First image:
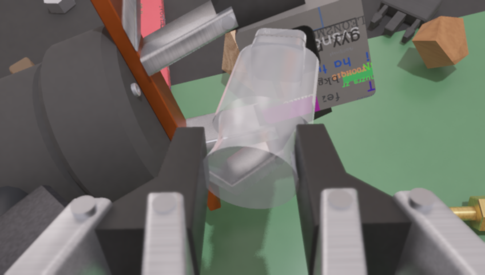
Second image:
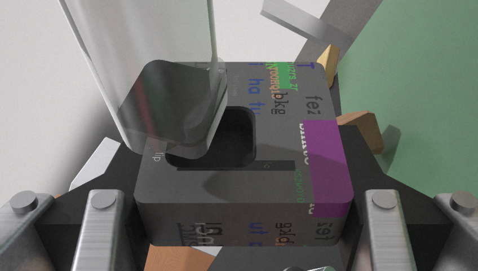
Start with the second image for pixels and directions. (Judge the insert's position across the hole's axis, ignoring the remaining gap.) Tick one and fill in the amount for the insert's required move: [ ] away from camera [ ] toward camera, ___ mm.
Away from camera, 2.1 mm
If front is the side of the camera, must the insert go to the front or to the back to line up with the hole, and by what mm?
To the back, 2.1 mm.
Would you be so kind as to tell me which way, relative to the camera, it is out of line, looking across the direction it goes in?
Toward the camera
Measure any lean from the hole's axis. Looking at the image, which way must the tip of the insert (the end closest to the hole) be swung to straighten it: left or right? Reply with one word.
left
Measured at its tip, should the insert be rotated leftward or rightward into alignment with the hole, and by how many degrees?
Leftward, 2°
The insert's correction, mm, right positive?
6.8 mm
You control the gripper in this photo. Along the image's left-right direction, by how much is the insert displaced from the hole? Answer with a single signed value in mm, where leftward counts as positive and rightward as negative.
+6.8 mm
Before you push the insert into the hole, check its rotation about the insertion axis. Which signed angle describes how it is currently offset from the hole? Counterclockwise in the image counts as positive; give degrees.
-17°
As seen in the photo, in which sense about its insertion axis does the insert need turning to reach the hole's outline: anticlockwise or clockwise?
anticlockwise
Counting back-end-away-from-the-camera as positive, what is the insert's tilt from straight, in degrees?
-11 degrees
